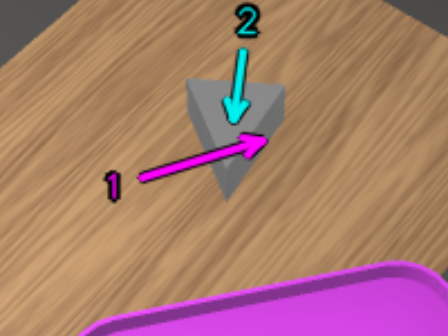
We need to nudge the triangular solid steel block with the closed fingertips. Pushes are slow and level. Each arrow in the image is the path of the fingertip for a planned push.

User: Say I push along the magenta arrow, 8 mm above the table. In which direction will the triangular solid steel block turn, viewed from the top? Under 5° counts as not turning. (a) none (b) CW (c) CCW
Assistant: c
